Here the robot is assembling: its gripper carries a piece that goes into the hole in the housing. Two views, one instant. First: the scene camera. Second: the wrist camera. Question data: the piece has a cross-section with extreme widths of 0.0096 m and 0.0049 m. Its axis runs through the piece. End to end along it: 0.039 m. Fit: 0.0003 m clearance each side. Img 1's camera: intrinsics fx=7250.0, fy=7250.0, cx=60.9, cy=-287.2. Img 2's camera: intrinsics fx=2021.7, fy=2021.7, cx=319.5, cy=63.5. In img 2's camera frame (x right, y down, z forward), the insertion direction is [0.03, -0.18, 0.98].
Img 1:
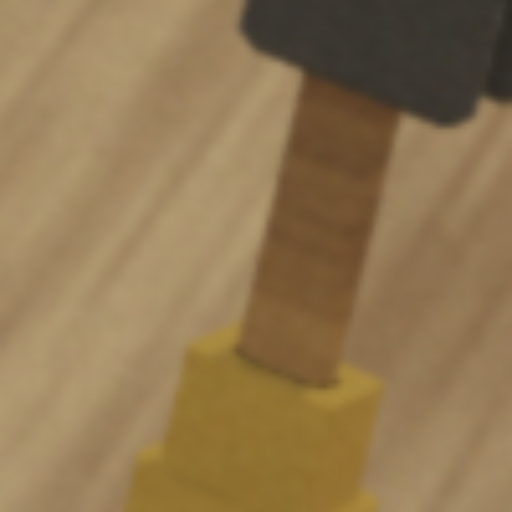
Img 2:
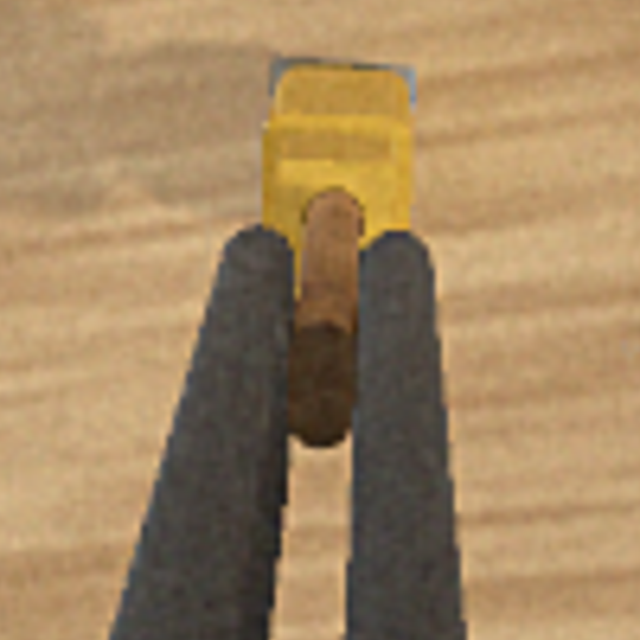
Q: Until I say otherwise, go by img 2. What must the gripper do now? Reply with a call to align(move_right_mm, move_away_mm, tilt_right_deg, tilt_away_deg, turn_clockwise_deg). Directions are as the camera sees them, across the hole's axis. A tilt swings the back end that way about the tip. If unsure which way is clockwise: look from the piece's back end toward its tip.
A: align(0.0, 0.1, 0, 0, 0)
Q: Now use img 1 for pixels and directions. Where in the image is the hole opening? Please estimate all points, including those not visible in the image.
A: [286, 364]
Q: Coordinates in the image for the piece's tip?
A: [286, 362]
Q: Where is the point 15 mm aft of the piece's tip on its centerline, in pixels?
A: [324, 204]
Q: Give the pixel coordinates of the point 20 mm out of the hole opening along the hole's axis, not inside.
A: [338, 154]
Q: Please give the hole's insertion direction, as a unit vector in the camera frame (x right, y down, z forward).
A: [-0.21, 0.93, 0.29]
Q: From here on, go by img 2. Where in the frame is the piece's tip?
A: [333, 242]
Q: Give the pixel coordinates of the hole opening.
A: [333, 242]
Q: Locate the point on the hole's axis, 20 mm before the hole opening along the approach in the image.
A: [327, 308]
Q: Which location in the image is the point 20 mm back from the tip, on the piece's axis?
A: [327, 307]
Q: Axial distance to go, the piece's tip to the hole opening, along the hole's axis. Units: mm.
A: 0 mm
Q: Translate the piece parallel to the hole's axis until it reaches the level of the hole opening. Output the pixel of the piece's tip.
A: [333, 242]
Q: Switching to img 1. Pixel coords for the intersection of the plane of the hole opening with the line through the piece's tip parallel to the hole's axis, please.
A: [286, 364]
